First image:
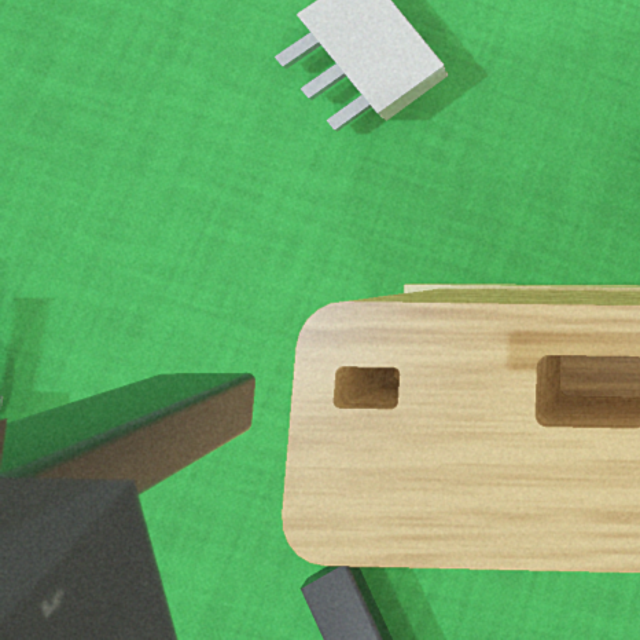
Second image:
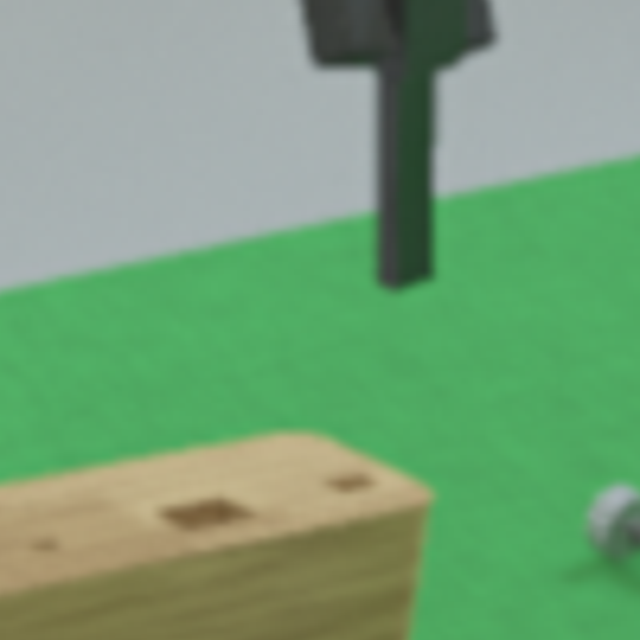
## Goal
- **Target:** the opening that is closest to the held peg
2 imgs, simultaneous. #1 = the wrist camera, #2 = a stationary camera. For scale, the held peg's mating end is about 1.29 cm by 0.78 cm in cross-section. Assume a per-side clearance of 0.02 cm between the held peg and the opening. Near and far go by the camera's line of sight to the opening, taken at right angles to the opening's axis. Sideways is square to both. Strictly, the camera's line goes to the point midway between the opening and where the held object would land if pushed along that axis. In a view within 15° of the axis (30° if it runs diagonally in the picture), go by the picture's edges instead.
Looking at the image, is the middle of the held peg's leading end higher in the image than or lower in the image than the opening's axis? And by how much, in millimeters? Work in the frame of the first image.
6.8 mm higher
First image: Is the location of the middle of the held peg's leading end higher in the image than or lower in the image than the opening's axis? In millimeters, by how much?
6.8 mm higher
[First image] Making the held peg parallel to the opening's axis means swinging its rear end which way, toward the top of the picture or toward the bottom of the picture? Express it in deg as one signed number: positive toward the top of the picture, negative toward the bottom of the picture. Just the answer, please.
4
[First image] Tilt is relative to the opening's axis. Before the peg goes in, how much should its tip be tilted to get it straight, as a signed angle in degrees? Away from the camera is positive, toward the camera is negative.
-9°
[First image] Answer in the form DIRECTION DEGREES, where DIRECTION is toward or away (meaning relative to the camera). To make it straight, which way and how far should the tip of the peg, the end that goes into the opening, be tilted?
toward 9
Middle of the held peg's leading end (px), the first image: (202, 403)
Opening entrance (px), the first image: (366, 387)
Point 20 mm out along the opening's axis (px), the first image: (319, 407)
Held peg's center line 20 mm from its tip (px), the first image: (116, 441)
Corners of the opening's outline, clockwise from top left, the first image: (335, 366), (400, 367), (397, 409), (332, 408)
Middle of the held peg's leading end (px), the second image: (404, 281)
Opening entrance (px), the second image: (352, 483)
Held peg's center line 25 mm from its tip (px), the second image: (405, 178)
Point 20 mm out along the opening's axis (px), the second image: (363, 404)
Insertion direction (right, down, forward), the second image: [-0.10, 0.91, 0.41]
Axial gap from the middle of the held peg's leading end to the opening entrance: 52.1 mm
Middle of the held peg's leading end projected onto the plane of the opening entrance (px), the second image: (375, 492)
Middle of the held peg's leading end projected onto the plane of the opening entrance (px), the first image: (364, 352)
